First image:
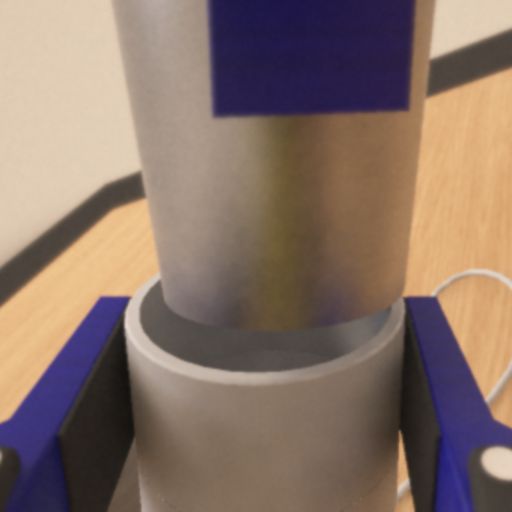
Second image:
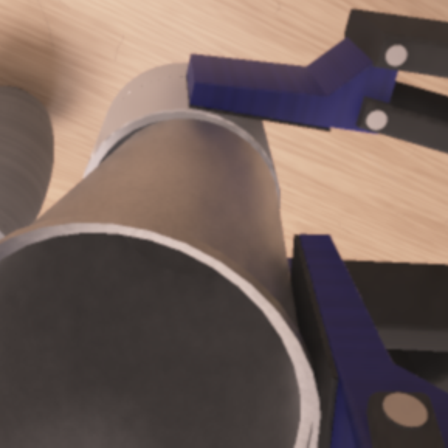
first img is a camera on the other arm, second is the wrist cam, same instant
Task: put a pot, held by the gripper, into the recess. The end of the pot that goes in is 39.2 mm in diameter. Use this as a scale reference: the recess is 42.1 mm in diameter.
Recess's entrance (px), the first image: x=267, y=297
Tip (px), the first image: x=285, y=284
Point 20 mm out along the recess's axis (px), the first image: x=264, y=185
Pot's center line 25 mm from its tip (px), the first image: x=280, y=134
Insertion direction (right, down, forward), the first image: [0.00, 0.96, 0.26]
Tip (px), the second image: x=190, y=200
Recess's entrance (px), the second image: x=180, y=204
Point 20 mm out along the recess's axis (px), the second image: x=177, y=252
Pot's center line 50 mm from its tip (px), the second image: x=132, y=356
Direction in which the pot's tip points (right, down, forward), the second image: [0.18, -0.29, 0.94]
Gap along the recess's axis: 3.3 mm
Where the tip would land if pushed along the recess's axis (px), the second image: x=190, y=192
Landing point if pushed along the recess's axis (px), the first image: x=285, y=302
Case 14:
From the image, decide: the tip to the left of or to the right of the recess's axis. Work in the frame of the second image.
Right
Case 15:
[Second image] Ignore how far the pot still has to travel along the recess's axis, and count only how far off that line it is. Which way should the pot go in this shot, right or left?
It should go left.
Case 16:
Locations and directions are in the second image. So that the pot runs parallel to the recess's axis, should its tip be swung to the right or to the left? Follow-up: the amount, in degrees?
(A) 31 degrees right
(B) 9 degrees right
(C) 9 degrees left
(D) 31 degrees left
C
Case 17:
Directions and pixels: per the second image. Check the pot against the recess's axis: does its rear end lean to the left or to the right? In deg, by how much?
Left, 9 degrees
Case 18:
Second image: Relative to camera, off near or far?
Near
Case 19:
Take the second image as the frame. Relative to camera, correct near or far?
Far
